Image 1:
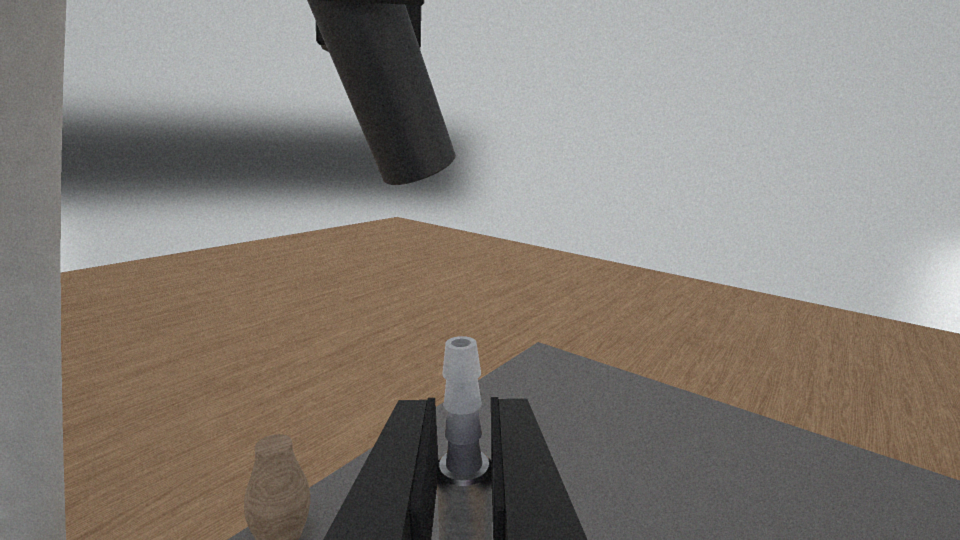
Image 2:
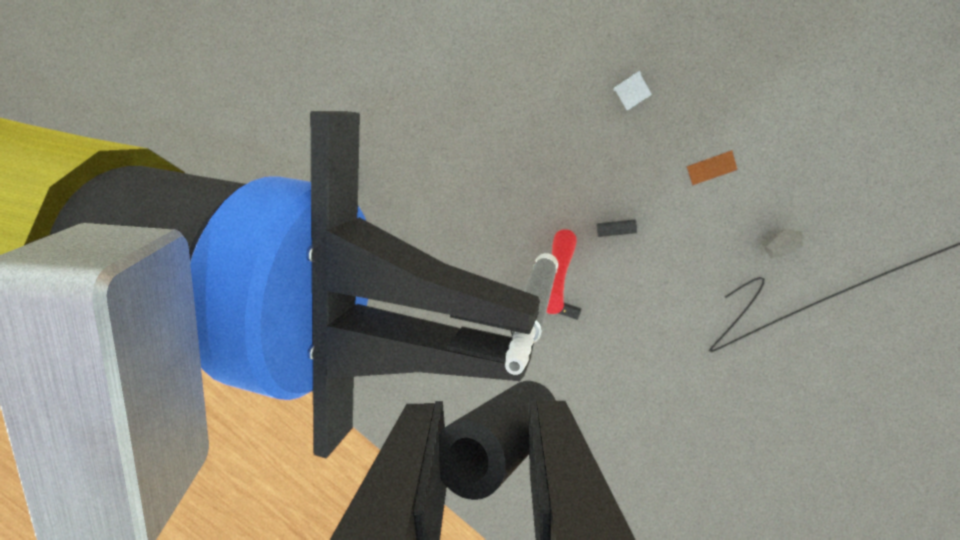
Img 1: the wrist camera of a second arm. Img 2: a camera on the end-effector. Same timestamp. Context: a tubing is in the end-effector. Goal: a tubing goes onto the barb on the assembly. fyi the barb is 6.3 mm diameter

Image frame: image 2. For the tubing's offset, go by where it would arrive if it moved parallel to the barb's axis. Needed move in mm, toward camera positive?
-7 mm
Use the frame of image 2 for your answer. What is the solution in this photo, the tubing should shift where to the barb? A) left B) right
A
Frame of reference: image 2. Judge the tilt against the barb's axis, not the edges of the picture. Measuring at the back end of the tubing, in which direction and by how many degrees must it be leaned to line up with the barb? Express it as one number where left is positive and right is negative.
-14°
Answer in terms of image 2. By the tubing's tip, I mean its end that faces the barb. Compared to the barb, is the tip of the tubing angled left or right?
Right.
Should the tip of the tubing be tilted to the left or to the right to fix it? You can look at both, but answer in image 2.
The tip should be tilted to the left.
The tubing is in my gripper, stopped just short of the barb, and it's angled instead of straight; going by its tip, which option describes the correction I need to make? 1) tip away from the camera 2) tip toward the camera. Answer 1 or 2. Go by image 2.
2
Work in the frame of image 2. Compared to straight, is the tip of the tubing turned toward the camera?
No
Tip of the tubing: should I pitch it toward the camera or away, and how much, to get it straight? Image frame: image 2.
Toward, 16°
